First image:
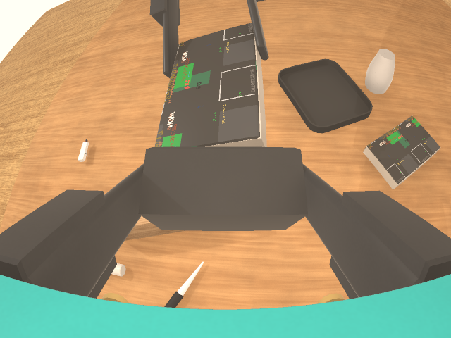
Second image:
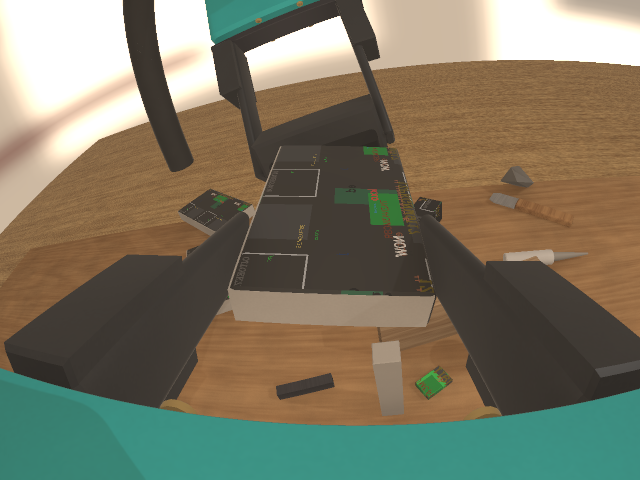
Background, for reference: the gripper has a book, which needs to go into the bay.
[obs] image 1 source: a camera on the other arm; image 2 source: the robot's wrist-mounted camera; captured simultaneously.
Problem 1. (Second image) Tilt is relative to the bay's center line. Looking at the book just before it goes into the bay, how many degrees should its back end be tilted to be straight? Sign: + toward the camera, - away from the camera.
+5°
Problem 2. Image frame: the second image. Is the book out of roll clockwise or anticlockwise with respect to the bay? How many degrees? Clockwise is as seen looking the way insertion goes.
clockwise, 20°
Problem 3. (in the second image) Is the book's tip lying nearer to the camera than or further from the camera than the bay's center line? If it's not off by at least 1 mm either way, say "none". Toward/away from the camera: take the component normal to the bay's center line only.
nearer
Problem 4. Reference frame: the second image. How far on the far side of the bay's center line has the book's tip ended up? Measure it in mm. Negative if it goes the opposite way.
-3.2
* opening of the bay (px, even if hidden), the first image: (222, 163)
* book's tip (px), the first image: (207, 154)
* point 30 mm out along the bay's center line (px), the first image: (222, 121)
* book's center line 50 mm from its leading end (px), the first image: (212, 95)
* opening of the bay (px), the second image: (324, 159)
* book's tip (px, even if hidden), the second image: (338, 158)
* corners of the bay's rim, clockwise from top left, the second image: (267, 164), (375, 127), (384, 155), (278, 189)
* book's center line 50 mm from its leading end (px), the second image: (337, 200)
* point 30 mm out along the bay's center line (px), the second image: (322, 177)
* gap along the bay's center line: 6.4 mm
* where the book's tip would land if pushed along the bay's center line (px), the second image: (338, 155)
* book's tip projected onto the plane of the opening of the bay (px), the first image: (206, 163)
